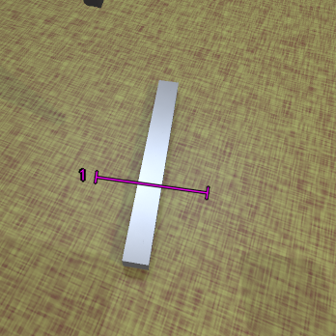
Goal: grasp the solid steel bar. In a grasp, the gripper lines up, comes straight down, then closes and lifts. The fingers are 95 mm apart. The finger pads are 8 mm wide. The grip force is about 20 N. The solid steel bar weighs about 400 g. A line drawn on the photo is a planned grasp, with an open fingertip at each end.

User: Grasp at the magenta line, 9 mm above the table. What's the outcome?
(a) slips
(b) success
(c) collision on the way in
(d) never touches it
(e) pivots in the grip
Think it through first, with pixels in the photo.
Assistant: Open fingertips: (96, 177) and (207, 192)
Way in: clear.
The fingers overlap it by 5 mm from their tips.
Width at the pads: 19 mm
Once gripped, the pads press on it head-on.
Weight: about 400 g
Center of mass: (154, 161), 24 mm horizontally from the middle of where it's gripped
The pads can hold that.
Answer: b
